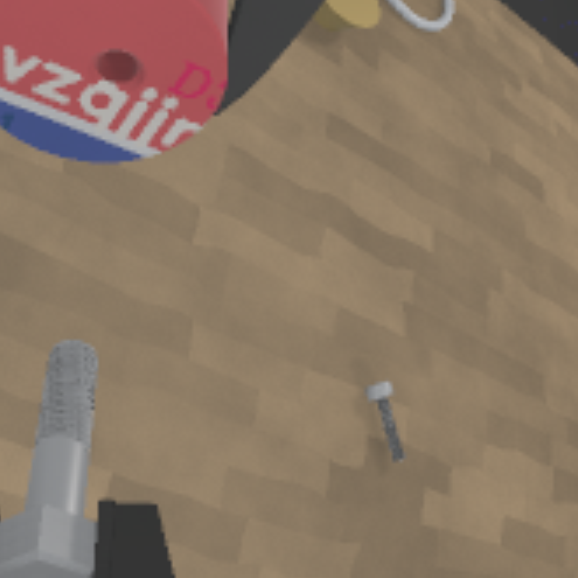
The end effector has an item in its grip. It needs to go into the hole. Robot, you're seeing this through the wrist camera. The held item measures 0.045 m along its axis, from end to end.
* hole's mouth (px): (116, 72)
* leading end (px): (73, 358)
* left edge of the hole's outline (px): (95, 69)
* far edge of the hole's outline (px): (113, 87)
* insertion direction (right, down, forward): [0.06, -0.82, 0.58]
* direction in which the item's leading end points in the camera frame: [-0.01, -0.55, 0.84]
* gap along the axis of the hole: 70 mm
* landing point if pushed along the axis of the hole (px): (115, 72)
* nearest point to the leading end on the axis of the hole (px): (74, 357)

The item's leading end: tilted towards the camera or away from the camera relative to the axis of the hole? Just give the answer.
away

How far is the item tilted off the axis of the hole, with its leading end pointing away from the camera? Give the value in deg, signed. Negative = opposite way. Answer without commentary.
+21.9

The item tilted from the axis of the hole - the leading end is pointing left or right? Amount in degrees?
left, 0.2°
